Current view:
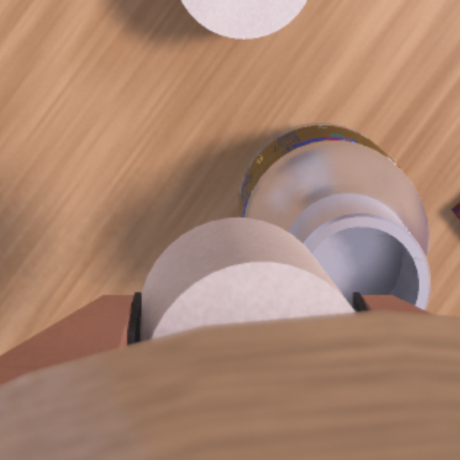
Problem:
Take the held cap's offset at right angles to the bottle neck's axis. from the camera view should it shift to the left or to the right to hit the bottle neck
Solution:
to the right
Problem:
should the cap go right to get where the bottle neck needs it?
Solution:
yes
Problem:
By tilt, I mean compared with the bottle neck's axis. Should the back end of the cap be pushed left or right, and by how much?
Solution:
Left, 5°
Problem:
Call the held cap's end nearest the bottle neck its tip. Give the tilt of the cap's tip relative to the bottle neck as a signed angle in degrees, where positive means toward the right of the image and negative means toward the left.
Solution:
-5°
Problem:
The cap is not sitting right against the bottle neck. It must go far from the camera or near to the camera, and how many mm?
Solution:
Far from the camera, by 9.4 mm.
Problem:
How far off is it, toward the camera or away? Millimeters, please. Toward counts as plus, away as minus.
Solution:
+9.4 mm
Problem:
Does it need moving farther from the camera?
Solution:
Yes.
